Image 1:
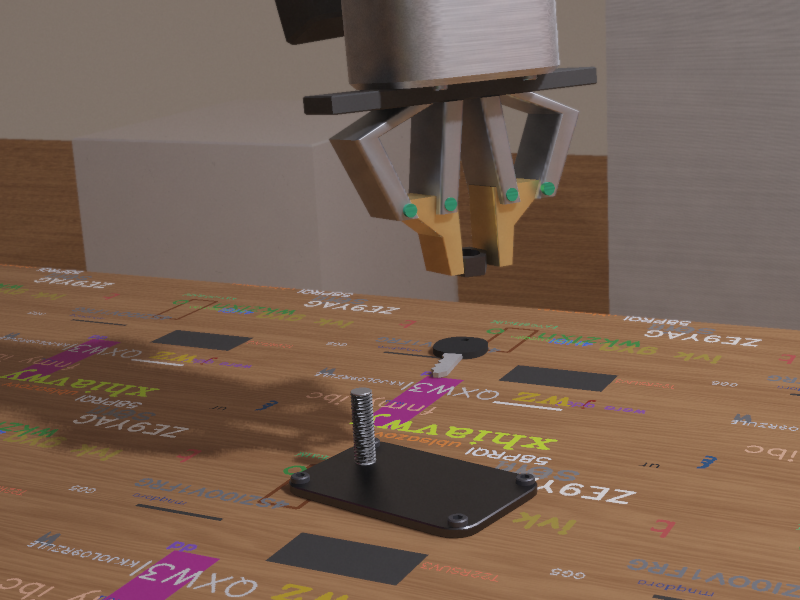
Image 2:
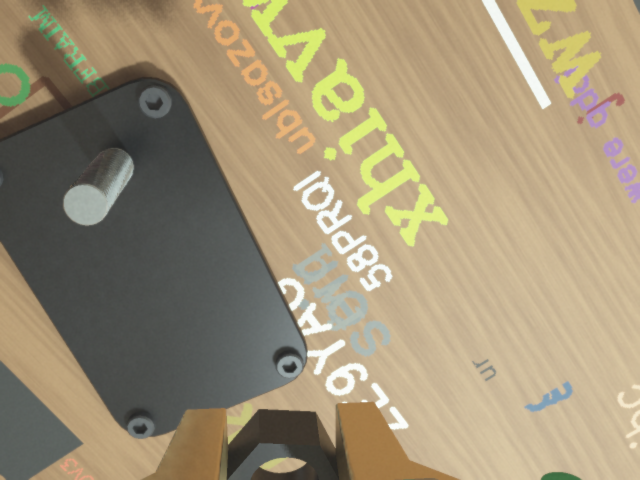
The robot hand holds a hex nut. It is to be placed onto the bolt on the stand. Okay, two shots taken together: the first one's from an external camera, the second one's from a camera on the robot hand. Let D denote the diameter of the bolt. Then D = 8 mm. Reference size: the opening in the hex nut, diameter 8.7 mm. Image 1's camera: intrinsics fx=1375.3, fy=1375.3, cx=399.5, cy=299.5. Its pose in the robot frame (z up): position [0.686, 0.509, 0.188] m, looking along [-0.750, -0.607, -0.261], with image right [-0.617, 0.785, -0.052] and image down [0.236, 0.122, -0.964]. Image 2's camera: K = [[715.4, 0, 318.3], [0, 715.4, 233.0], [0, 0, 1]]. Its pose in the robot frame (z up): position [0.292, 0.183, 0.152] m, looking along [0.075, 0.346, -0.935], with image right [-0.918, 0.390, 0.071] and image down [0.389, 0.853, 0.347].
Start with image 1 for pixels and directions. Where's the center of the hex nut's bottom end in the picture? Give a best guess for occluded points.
(467, 271)
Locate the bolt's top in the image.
(361, 390)
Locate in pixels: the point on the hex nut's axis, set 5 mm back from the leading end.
(467, 257)
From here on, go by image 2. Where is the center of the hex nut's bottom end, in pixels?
(282, 447)
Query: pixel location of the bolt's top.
(85, 205)
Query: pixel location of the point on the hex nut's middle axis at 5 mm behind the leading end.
(283, 474)
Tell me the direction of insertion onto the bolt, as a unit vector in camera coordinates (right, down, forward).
[-0.07, -0.35, 0.94]
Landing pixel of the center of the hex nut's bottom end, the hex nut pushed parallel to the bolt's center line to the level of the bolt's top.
(277, 307)
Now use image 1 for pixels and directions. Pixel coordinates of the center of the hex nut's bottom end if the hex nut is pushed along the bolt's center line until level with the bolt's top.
(471, 387)
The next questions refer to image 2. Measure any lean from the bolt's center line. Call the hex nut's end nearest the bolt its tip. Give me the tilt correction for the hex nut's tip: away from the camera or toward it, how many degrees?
Away from the camera, 4°
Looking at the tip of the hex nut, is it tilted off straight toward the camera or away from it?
Toward
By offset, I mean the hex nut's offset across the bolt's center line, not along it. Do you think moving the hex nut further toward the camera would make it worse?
No
